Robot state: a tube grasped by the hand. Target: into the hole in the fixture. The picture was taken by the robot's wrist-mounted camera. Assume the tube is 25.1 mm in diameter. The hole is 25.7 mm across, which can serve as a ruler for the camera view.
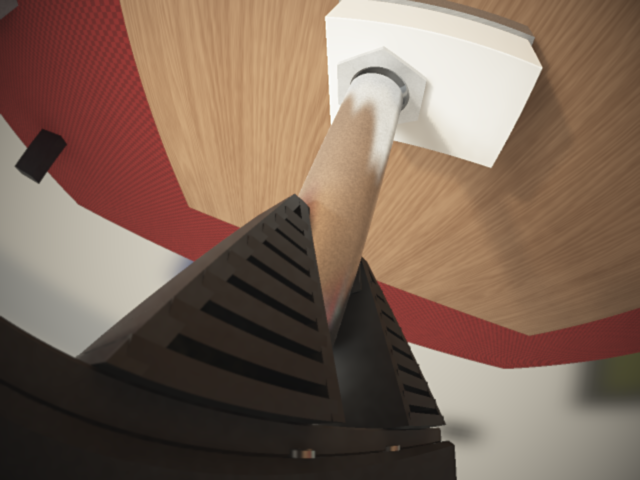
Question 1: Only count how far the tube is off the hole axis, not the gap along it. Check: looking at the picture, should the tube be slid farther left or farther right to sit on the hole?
Farther right
